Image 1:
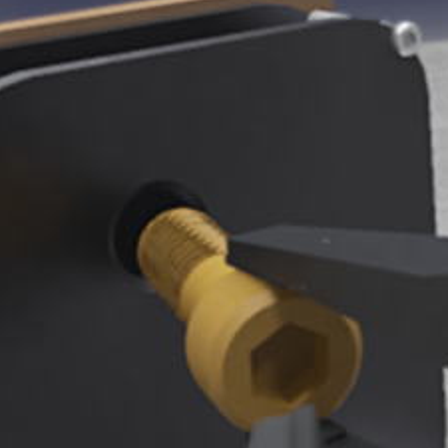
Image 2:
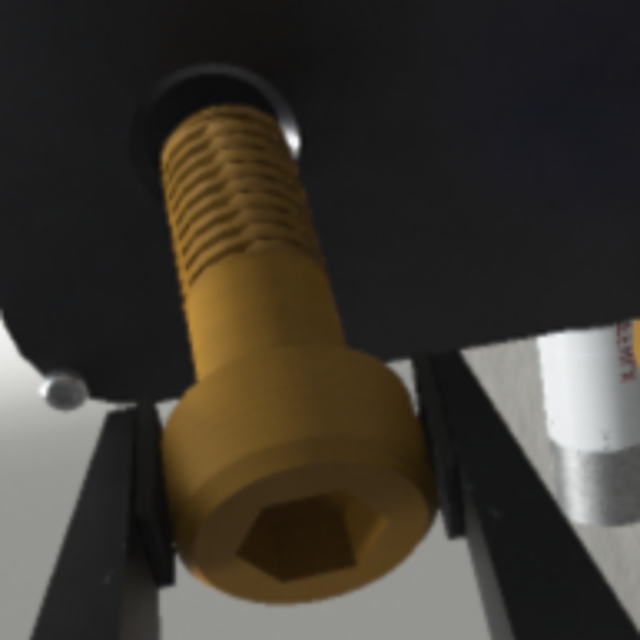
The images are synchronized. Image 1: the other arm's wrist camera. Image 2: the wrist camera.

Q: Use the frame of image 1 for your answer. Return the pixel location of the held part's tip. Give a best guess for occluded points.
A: [179, 249]
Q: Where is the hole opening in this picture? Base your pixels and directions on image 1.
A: [160, 236]
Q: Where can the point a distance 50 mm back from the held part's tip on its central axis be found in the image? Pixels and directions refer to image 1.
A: [277, 352]
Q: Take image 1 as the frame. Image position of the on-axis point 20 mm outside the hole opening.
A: [217, 260]
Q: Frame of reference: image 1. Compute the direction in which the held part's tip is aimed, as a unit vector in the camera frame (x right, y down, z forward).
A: [-0.41, -0.38, 0.83]
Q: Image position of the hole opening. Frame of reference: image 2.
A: [213, 144]
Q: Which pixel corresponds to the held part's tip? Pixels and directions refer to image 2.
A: [225, 156]
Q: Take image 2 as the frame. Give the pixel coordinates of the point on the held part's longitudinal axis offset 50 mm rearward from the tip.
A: [301, 489]
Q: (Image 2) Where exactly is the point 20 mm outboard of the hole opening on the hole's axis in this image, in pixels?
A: [218, 226]
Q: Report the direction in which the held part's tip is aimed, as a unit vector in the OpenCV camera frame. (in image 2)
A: [-0.16, -0.73, 0.67]
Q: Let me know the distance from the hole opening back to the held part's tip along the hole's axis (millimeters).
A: 5.2 mm
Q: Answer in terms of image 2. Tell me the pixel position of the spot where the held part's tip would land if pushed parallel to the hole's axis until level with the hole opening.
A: [224, 136]
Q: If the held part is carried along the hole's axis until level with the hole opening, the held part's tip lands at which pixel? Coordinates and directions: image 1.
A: [165, 243]
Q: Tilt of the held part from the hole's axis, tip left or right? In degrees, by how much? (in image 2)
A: Left, 5°
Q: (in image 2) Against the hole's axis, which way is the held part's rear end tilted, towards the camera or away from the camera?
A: Away
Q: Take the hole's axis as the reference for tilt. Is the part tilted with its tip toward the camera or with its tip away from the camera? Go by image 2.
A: It's tilted 12° with its tip toward the camera.
